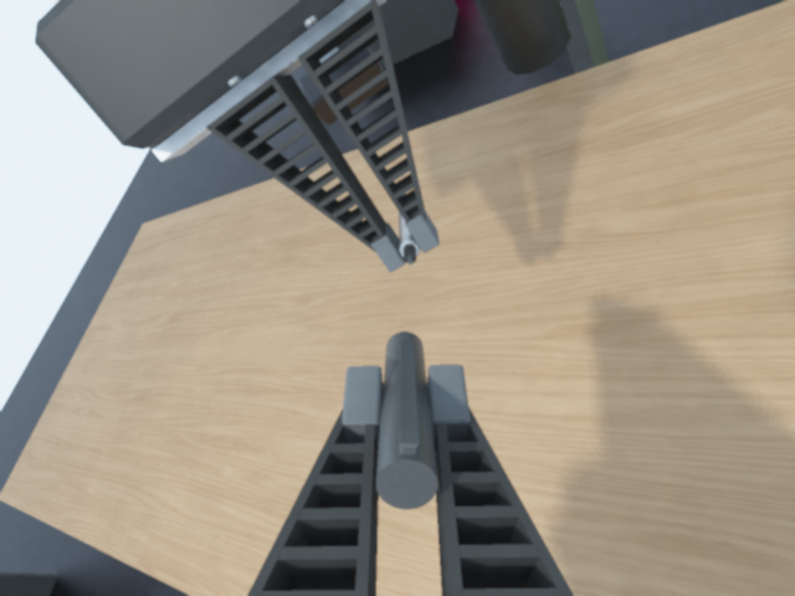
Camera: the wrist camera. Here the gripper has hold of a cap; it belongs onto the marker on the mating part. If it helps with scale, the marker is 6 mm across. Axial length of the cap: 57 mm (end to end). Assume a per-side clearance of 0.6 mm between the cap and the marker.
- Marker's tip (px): [410, 263]
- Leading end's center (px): [404, 348]
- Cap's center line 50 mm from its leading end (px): [406, 459]
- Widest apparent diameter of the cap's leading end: 37 px
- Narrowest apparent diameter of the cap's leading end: 34 px
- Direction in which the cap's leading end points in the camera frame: [0.01, -0.33, 0.94]
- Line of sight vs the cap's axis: 25 degrees
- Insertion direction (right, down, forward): [-0.01, -0.49, 0.87]
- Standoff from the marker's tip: 62.3 mm
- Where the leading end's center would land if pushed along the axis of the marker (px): [401, 259]
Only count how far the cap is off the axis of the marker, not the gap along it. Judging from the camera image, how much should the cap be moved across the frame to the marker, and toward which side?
3.9 mm toward the right
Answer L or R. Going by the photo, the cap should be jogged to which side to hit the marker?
R
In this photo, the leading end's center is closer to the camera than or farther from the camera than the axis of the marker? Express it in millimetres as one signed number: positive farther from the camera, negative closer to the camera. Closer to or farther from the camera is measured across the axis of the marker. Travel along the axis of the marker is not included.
-1.8
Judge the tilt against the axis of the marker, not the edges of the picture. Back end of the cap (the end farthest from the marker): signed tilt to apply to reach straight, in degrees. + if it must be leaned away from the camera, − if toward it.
10°
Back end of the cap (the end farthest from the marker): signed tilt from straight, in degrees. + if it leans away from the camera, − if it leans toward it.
-10°
